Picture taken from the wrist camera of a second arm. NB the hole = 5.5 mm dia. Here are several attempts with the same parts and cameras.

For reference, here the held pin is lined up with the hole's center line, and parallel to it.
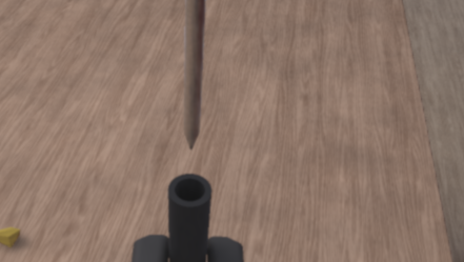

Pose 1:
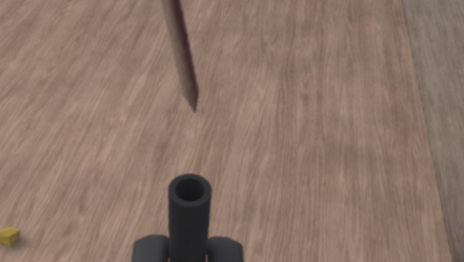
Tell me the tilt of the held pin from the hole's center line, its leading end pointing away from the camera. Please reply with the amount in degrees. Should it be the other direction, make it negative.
0
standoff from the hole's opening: 17.7 mm

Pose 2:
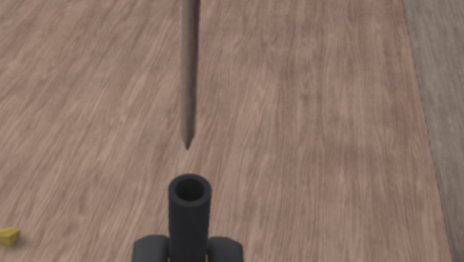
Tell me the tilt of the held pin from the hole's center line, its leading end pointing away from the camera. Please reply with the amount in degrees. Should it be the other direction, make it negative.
0
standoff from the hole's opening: 7.9 mm

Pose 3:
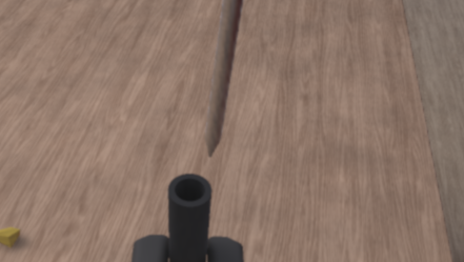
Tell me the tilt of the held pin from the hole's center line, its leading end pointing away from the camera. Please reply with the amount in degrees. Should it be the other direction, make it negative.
-4
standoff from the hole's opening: 10.1 mm

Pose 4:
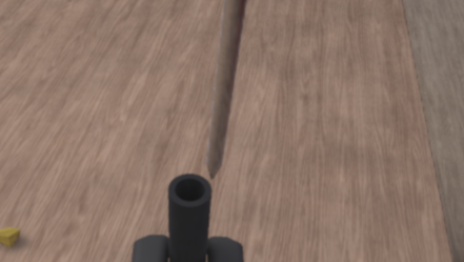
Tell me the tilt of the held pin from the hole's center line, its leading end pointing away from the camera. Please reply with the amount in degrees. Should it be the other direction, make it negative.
+2
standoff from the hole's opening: 8.3 mm

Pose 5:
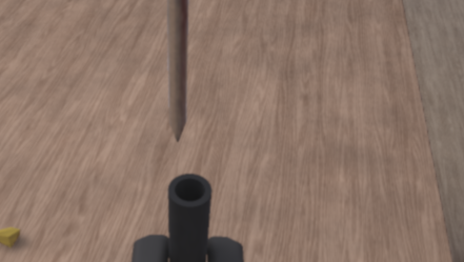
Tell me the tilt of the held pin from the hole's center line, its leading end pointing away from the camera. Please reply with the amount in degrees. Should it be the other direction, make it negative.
0
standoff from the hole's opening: 15.0 mm

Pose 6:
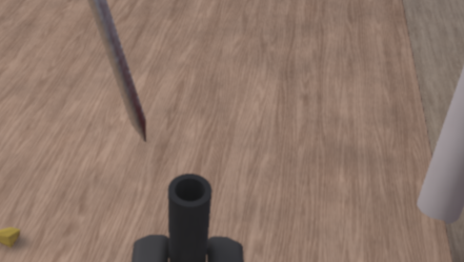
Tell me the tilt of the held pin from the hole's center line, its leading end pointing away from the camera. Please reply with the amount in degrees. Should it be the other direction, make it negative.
-14
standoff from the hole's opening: 7.6 mm
